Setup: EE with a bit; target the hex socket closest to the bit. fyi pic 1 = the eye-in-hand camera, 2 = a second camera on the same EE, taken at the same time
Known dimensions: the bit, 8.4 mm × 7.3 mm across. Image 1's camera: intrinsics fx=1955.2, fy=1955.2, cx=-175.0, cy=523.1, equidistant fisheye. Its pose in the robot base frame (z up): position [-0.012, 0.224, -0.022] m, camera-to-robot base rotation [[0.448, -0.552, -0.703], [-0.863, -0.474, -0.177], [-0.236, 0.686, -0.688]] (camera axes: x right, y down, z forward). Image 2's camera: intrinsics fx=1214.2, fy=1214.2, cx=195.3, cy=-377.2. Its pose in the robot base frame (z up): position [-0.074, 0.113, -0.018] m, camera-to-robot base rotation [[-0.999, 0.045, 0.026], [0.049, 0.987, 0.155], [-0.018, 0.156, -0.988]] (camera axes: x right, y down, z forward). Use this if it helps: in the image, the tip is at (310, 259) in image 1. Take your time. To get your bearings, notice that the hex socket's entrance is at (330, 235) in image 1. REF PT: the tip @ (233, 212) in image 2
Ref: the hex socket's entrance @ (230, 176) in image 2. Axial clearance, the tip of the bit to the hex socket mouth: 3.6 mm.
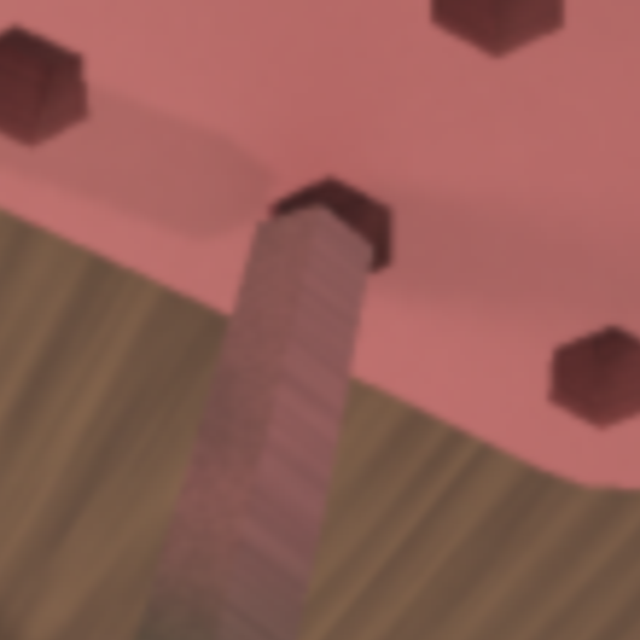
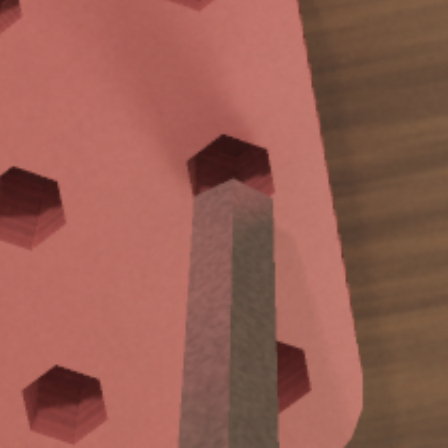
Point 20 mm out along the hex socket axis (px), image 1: (315, 442)
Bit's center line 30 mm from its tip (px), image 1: (237, 566)
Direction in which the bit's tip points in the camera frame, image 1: [0.32, -0.61, 0.73]
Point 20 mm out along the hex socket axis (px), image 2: (233, 330)
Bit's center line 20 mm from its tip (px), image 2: (229, 404)
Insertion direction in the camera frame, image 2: [0.02, -0.16, 0.99]
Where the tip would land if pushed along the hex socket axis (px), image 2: (233, 188)
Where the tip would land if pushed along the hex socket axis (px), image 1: (313, 226)

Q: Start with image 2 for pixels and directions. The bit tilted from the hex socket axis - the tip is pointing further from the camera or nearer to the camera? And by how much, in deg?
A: Nearer, 6°

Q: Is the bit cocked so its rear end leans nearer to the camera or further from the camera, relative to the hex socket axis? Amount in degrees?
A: Further, 6°

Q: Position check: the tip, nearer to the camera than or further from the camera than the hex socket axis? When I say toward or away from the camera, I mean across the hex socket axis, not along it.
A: Further

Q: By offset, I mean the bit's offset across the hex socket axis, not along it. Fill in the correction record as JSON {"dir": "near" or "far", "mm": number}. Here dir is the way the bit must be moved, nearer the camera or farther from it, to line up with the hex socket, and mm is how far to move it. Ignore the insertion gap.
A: {"dir": "near", "mm": 1.2}

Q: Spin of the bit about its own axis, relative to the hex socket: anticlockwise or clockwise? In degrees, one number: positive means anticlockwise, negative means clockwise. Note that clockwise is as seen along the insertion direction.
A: -10

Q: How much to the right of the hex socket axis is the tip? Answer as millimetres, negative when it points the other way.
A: 0.2

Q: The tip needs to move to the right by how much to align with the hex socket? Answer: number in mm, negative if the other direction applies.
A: -0.2

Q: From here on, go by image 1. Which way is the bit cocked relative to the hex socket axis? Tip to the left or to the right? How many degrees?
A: Right, 4°

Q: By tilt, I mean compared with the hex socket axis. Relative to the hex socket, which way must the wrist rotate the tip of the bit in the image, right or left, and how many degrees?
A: Left, 4 degrees
